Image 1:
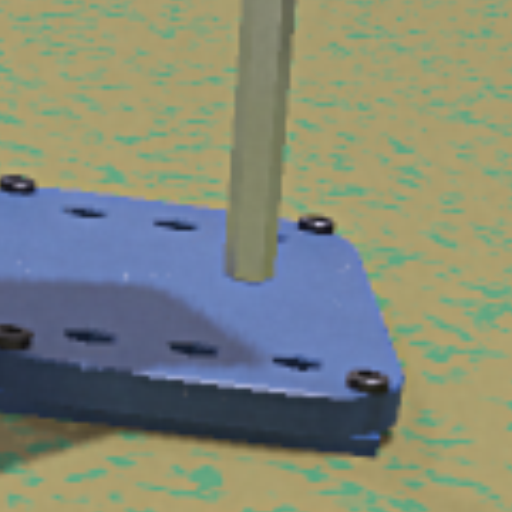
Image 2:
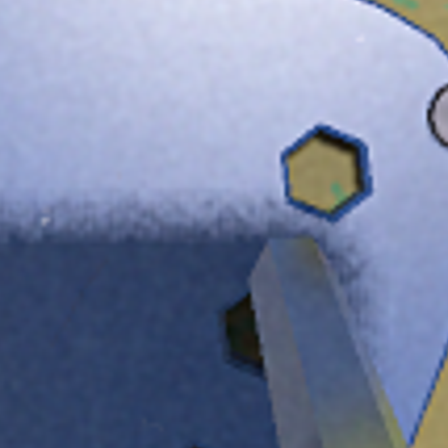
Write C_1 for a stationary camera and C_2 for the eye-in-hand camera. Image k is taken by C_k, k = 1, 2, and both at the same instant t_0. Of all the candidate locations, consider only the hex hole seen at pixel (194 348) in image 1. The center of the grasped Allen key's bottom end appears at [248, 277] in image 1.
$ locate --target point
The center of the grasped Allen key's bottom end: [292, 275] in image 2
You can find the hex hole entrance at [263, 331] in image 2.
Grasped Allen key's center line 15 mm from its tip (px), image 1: [257, 152]
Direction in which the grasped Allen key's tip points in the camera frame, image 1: [-0.08, 0.88, 0.46]
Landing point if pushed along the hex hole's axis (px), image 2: [287, 262]
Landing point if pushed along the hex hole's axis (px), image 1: [238, 353]
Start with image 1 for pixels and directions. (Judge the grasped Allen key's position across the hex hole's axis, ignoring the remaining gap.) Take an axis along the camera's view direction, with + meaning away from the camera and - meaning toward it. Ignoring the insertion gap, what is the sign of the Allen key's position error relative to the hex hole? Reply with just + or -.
+
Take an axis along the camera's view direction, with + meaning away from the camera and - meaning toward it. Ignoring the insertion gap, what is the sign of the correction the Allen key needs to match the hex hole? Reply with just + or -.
-
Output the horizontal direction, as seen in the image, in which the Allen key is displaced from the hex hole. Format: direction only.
right
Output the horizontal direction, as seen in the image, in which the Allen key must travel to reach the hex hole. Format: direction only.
left
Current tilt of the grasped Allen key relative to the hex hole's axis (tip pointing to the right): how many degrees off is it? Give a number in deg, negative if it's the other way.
4
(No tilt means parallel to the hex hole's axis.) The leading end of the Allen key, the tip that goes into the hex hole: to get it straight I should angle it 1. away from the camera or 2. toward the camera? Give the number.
2
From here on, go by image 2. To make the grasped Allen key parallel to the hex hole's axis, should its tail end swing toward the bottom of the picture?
No
